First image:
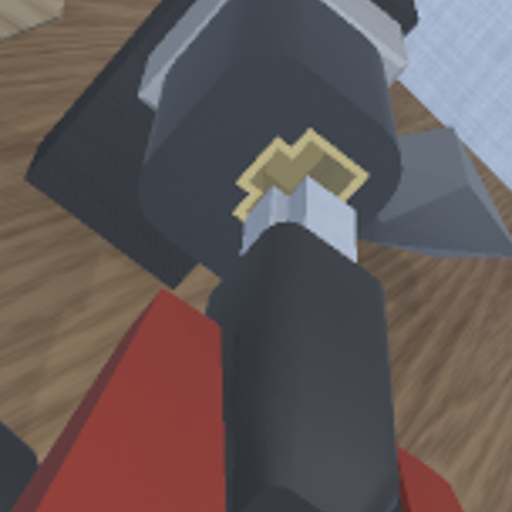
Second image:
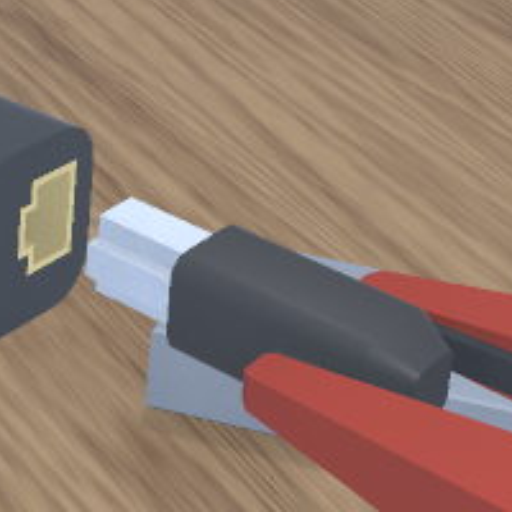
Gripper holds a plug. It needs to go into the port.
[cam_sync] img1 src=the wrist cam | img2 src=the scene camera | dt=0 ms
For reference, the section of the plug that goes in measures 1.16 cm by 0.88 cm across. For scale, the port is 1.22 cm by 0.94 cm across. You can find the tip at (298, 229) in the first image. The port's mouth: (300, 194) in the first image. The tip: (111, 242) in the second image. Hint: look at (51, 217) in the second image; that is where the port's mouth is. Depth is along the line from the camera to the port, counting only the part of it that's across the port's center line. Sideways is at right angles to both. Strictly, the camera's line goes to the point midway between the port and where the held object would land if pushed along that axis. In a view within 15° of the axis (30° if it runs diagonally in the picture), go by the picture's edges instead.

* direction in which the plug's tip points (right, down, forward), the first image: [0.05, -0.26, 0.96]
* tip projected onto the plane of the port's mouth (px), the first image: (298, 184)
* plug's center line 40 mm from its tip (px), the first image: (288, 457)
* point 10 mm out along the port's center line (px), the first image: (301, 233)
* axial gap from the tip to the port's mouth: 11.2 mm

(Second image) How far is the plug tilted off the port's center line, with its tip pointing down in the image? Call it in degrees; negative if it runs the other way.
-2

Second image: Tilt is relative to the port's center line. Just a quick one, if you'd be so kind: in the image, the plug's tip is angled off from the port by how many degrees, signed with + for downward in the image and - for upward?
-2°

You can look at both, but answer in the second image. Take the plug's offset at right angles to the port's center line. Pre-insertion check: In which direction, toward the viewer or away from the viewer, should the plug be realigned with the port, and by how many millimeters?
Away from the viewer, 1.2 mm

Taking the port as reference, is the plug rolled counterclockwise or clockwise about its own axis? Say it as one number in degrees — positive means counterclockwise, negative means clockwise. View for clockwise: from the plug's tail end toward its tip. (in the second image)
2
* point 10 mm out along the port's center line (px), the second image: (108, 241)
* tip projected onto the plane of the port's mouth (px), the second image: (47, 215)
